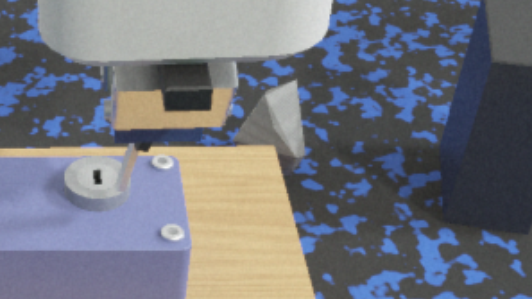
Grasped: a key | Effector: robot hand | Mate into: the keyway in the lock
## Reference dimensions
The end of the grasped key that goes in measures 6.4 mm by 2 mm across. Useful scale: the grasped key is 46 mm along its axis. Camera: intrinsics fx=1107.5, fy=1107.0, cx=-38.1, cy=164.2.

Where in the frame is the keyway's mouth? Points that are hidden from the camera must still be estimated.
(97, 176)
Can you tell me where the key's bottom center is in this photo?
(119, 188)
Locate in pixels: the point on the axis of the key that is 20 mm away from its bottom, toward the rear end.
(134, 145)
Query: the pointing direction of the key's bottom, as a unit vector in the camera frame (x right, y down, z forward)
[-0.10, 0.62, 0.78]
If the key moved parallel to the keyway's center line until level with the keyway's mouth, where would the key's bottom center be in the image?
(118, 204)
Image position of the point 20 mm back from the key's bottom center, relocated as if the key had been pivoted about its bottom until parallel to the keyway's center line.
(121, 135)
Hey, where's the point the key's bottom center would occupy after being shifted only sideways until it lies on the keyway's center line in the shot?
(97, 161)
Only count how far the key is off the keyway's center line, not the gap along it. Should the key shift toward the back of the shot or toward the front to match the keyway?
Toward the back
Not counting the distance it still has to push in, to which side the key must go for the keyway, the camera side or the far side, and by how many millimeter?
To the far side, 12.2 mm.
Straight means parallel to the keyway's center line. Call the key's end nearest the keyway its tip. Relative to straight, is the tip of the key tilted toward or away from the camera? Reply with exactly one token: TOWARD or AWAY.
AWAY
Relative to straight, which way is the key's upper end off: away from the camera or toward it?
Its upper end is off toward the camera.
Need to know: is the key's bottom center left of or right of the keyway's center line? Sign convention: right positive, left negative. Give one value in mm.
6.5
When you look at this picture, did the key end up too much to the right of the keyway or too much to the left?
right
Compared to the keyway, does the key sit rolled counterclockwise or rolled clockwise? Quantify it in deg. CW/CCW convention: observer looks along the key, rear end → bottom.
Unclear from this view: probably between 12° clockwise and 19° counterclockwise. A closer look or another angle would help.
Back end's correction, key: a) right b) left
b
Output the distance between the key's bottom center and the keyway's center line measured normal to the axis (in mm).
13.9 mm
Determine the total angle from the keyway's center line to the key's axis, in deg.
15°
